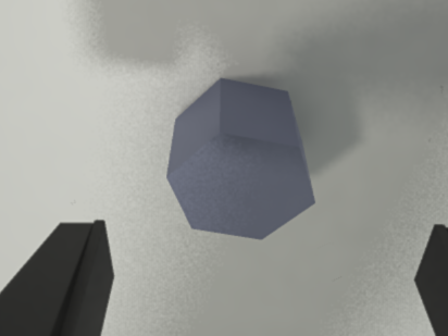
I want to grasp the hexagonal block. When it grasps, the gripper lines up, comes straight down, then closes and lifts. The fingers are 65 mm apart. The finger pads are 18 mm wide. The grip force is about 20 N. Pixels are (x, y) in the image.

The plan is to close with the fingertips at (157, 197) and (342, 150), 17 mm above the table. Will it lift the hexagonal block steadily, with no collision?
Yes.
